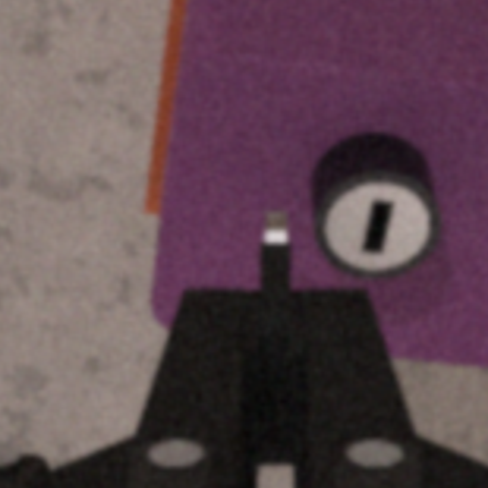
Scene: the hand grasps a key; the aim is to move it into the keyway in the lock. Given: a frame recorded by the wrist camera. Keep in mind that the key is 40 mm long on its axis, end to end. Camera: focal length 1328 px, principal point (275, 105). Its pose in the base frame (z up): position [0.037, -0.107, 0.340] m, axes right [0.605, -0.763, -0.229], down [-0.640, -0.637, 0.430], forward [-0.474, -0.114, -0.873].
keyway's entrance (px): (377, 227)
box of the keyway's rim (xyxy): [360, 199, 394, 254]
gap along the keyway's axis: 1.8 mm

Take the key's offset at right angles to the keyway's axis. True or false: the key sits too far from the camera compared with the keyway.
False

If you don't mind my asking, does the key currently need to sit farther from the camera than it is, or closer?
farther

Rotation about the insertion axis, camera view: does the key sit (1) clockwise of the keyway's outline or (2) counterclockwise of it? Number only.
2
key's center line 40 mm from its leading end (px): (275, 411)
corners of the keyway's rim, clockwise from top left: (372, 199), (394, 201), (382, 254), (360, 251)
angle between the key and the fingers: 16 deg

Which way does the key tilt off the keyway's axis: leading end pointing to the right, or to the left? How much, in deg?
right, 1 deg

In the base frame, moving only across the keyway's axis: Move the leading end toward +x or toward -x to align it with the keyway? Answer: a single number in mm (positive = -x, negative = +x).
-6.6

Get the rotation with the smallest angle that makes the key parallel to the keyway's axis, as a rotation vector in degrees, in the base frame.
[1, 1, 0]

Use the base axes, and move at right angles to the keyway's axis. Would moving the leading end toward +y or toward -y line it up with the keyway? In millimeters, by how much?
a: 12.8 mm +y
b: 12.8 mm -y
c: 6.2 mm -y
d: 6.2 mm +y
b
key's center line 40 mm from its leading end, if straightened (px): (282, 412)
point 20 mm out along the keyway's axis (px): (390, 313)

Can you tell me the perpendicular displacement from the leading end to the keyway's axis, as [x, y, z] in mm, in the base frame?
[6.6, -12.8, -3.7]
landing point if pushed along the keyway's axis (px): (275, 211)
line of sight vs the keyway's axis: 34 deg
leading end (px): (275, 218)
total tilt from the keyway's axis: 1 deg
